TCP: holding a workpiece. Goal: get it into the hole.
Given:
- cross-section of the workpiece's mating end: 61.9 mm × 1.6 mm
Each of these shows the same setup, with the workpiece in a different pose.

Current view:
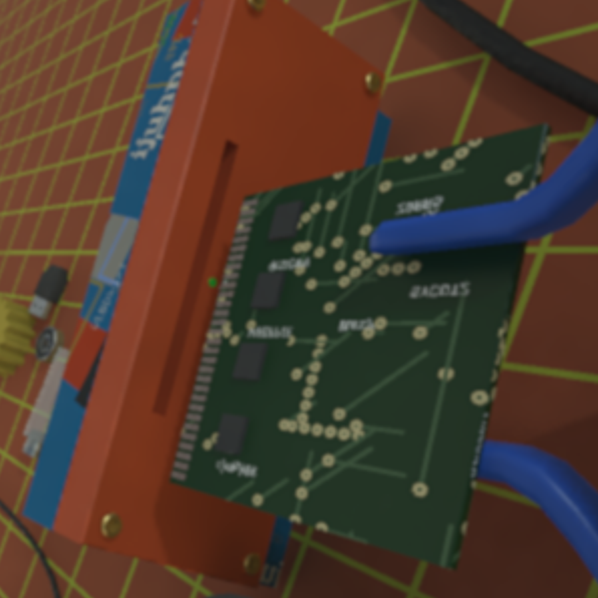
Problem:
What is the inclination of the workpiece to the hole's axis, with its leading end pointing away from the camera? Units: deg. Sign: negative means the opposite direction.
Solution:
0
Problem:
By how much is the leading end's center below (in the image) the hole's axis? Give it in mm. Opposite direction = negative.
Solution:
13
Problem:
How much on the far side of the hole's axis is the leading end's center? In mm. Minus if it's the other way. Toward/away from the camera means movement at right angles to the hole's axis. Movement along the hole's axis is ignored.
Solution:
-5
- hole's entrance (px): [196, 275]

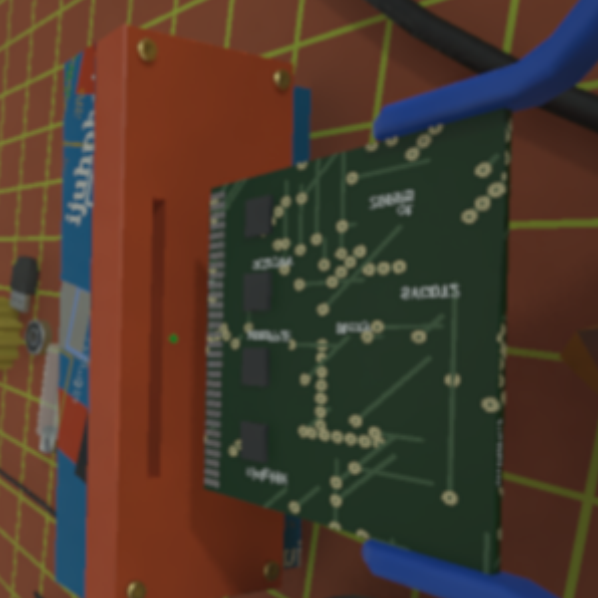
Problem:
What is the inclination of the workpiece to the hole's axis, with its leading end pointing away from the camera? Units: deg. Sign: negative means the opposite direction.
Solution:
0
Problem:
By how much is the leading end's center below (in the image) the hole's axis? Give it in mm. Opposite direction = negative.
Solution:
0
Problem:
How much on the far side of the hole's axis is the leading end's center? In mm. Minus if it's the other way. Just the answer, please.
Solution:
0
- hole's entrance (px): [156, 338]

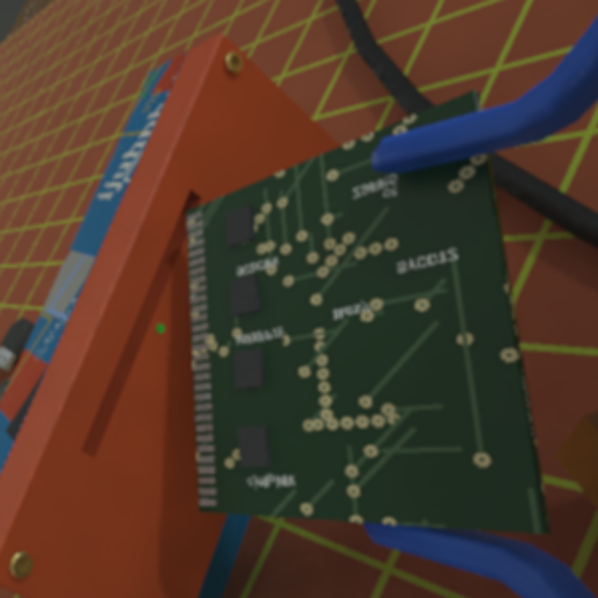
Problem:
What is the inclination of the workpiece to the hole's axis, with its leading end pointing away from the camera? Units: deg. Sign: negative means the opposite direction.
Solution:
-7
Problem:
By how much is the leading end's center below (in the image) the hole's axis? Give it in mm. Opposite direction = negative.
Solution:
8
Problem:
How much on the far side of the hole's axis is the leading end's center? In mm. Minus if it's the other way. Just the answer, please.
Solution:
3
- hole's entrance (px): [144, 318]

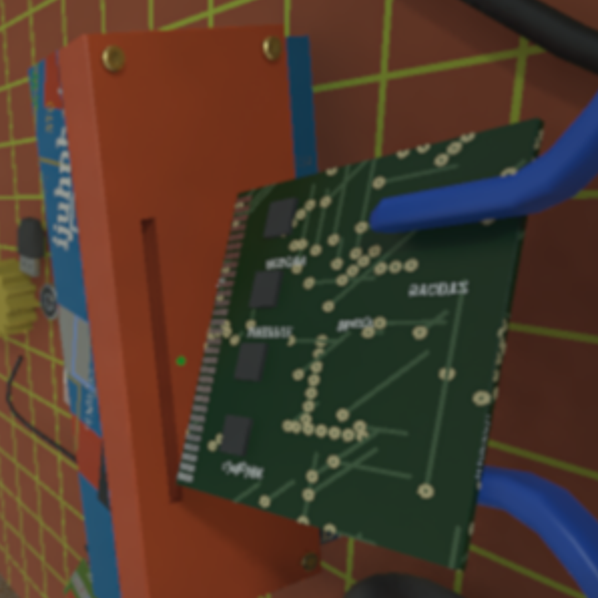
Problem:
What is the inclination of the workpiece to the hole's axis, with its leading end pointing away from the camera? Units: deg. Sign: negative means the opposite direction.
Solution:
-2
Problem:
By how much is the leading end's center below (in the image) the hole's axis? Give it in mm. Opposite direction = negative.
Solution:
-7
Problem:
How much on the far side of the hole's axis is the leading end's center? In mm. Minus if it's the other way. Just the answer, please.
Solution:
3
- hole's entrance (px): [162, 364]
